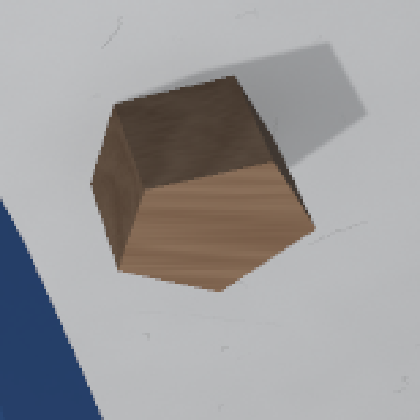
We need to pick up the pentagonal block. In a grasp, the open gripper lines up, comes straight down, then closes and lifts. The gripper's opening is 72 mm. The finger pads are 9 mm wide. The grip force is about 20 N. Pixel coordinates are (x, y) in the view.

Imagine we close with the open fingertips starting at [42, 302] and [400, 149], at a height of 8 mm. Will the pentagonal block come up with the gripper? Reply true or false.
false
